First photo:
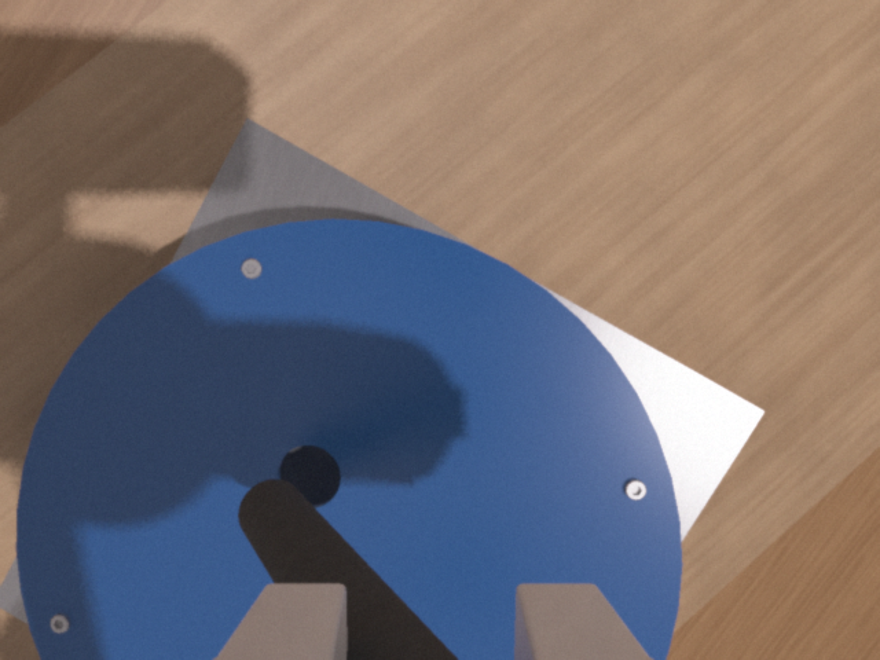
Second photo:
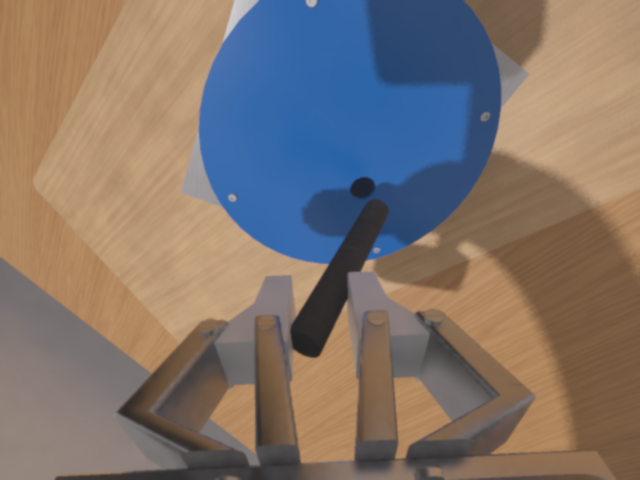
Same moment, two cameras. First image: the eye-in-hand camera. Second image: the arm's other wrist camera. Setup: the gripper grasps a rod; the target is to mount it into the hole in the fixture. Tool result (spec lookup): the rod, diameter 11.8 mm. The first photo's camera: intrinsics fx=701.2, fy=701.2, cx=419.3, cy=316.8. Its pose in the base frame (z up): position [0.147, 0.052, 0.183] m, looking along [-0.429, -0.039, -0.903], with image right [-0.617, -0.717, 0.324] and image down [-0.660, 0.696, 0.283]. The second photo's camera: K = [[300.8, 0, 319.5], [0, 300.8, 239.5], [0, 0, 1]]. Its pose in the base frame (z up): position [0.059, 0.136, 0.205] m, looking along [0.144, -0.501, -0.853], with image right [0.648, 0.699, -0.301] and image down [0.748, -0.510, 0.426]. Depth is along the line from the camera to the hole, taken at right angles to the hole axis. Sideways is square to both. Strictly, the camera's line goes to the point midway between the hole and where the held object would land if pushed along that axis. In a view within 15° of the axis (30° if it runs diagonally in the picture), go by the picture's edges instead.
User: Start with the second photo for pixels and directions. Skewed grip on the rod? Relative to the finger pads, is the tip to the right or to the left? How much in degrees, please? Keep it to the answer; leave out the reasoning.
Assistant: Right, 26°
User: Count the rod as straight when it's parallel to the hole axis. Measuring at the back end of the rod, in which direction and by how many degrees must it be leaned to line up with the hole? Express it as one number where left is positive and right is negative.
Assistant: -27°
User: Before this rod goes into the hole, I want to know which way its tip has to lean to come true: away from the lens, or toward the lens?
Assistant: Toward the lens
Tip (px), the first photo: x=270, y=511
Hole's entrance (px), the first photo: x=308, y=476
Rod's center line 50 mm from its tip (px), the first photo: x=376, y=649
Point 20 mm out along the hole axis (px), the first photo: x=283, y=509
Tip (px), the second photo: x=376, y=210
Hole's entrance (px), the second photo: x=362, y=188
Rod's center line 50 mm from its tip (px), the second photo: x=337, y=281
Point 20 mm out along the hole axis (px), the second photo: x=371, y=209
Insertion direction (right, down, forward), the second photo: [-0.10, -0.63, 0.77]
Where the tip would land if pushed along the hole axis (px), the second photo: x=366, y=188
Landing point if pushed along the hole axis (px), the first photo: x=298, y=476
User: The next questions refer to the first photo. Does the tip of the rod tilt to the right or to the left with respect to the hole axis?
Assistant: Left
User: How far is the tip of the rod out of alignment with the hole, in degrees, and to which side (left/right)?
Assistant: 30 degrees, left
